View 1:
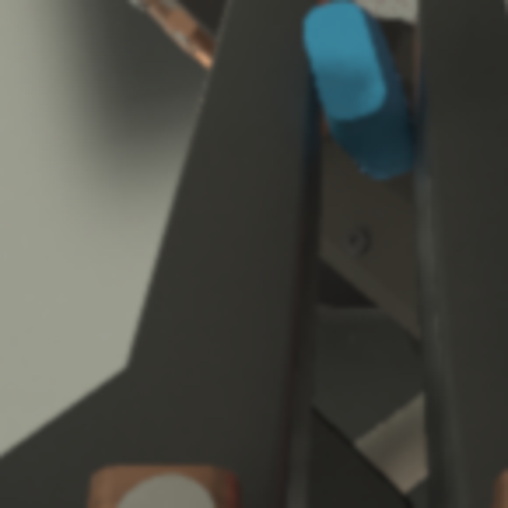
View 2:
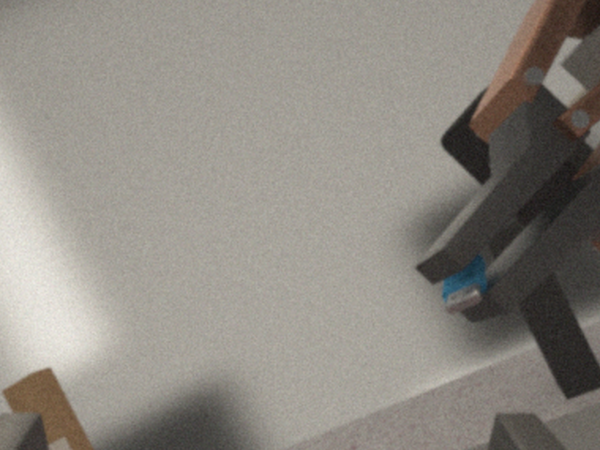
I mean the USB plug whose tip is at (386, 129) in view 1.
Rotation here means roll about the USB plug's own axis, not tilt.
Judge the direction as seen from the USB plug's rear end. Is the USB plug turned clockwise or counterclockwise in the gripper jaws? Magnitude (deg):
16° counterclockwise
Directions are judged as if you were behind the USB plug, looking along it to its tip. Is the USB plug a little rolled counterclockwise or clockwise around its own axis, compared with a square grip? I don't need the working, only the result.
counterclockwise
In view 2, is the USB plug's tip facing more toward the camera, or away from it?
toward
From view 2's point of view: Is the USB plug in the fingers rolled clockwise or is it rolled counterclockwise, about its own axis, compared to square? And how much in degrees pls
16° clockwise
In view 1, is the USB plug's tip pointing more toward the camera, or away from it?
away
